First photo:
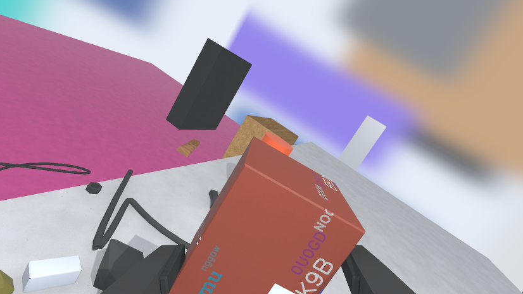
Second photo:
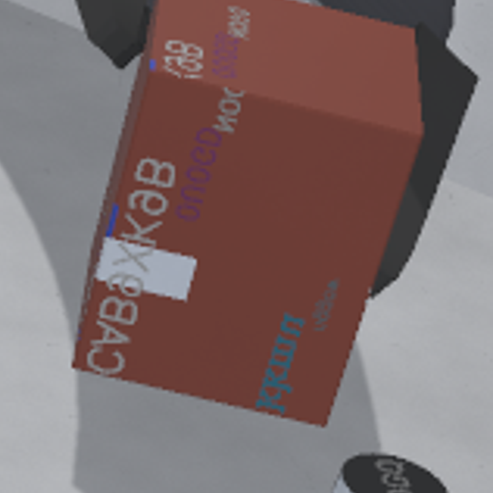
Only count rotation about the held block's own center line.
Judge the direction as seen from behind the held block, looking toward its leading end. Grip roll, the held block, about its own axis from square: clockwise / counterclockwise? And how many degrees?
31 degrees clockwise
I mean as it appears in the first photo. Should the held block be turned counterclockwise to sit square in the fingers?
yes
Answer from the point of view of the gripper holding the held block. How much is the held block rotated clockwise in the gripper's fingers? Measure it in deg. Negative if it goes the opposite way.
31
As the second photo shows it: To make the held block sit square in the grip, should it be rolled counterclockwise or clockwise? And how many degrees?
31 degrees clockwise
